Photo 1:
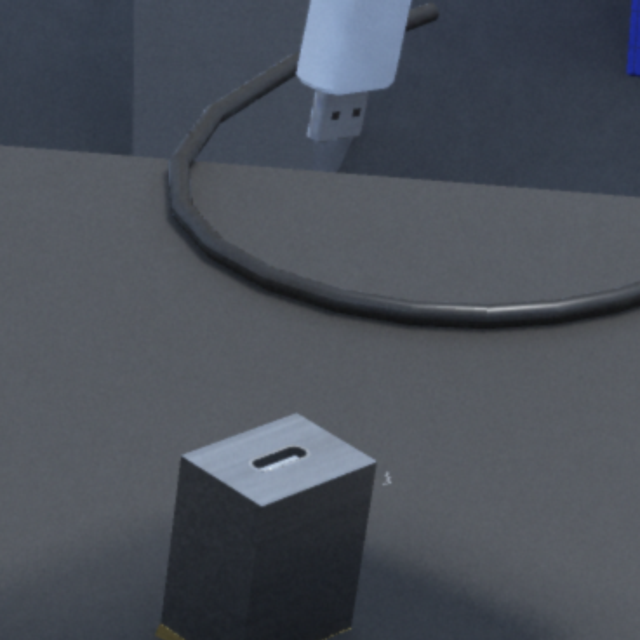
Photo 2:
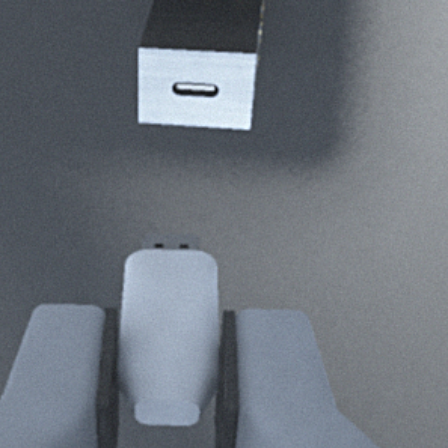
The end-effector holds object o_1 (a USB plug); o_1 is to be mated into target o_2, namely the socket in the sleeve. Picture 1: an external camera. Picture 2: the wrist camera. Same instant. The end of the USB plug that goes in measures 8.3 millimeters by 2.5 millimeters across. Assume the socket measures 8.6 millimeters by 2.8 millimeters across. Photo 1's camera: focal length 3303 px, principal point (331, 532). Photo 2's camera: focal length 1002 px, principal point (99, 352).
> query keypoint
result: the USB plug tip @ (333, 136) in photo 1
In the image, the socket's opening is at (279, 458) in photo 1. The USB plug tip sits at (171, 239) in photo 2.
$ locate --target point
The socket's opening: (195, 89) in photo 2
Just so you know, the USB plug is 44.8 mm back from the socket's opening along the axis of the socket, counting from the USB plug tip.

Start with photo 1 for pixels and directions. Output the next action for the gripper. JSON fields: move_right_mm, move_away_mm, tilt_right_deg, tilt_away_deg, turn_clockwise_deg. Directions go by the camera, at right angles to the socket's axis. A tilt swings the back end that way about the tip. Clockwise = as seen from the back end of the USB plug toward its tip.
{"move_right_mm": -1.1, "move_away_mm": -0.5, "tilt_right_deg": -3, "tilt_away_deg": -5, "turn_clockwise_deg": 0}
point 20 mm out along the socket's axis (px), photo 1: (299, 319)
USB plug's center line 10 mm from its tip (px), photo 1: (349, 57)
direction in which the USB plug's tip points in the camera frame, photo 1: [-0.19, 0.88, 0.43]
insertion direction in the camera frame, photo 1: [-0.13, 0.85, 0.51]
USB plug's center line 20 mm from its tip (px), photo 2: (169, 327)
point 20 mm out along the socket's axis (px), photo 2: (183, 148)
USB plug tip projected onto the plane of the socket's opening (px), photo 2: (201, 92)
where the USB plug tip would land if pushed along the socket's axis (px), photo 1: (288, 457)
